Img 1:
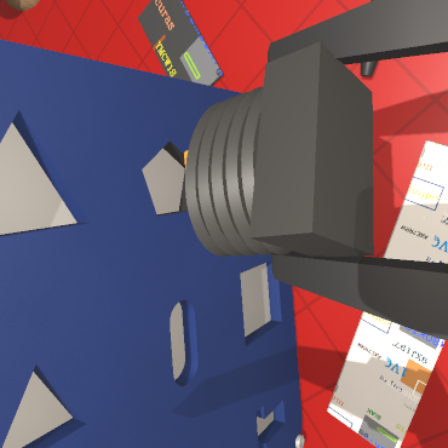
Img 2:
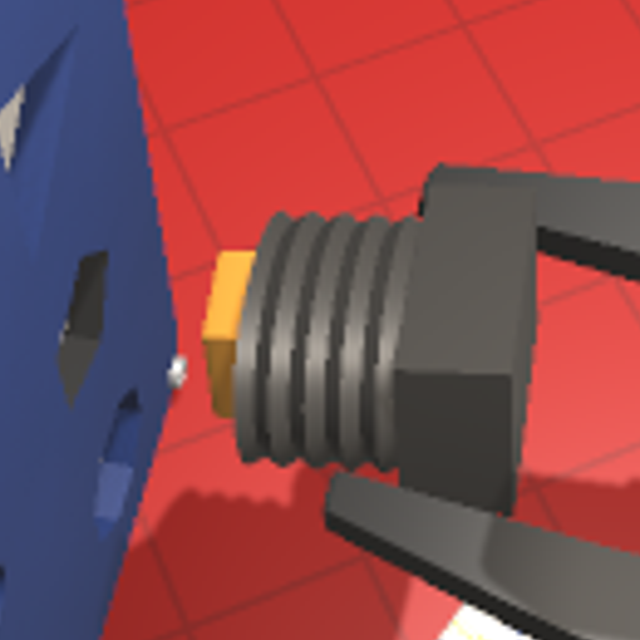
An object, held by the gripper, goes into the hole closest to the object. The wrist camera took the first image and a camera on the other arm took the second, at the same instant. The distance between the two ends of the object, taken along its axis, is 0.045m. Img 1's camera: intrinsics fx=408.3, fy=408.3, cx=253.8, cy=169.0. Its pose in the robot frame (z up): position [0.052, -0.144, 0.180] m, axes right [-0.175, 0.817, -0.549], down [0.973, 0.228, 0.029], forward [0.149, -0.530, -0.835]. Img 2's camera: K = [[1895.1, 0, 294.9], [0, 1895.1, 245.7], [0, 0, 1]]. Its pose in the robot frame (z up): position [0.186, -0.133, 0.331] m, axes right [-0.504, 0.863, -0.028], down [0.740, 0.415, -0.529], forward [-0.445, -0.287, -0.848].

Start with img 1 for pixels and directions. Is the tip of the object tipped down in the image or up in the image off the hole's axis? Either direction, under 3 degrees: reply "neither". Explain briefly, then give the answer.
Tip at (212, 178)
30 mm back along its center line: (293, 161)
If it were straight, that would be at (302, 171)
The difference has a component of 10.8 px up in the image
At about 3.92 px/mm, that's 10.8 / 3.92 = 2.8 mm
Its tail end leans asin(2.8 / 30) = 5° that way, so its tip points down in the image
=> down
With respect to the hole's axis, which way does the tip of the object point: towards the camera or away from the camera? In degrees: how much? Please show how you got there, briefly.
Tip at (212, 178)
30 mm back along its center line: (293, 161)
If it were straight, that would be at (302, 171)
The difference has a component of 6.4 px towards the camera
At about 1.8 px/mm, that's 6.4 / 1.8 = 3.6 mm
Its tail end leans asin(3.6 / 30) = 7° that way, so its tip points away from the camera
=> away, 7 degrees
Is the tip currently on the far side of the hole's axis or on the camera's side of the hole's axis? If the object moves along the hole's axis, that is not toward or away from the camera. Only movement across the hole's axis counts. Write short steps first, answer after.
Img 1: tip at (212, 178), hole at (172, 180)
Img 2: tip at (222, 332), hole at (83, 323)
Let g be the gap along the axis, d the offset away from img 1's camera, and s the offset downward in img 1
s ≈ 0.3 mm
In img 1 it looks 11.6 mm out along the axis: 0.71 g + 0.7 d = 11.6
In img 2 it looks 20.4 mm out along the axis: 0.97 g + 0.21 d - 0.11 s = 20.4
Solving: g = 22.4 mm, d = -6.1 mm
=> camera's side
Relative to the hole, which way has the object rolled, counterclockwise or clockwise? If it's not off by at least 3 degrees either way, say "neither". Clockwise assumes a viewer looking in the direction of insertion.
clockwise
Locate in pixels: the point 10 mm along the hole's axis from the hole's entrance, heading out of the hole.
(194, 179)
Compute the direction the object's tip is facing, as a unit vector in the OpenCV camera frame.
[-0.75, 0.16, 0.64]
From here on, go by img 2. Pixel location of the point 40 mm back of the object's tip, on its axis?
(490, 344)
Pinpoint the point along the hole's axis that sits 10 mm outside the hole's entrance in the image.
(146, 335)
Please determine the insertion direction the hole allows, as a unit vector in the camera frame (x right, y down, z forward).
[-0.97, -0.18, 0.14]
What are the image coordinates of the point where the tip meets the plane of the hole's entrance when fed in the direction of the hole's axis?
(78, 305)
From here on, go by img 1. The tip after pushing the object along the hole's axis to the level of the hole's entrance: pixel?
(159, 182)
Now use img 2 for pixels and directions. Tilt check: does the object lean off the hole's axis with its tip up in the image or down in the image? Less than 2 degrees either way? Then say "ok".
down
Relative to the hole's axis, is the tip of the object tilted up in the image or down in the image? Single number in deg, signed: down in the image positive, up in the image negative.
8
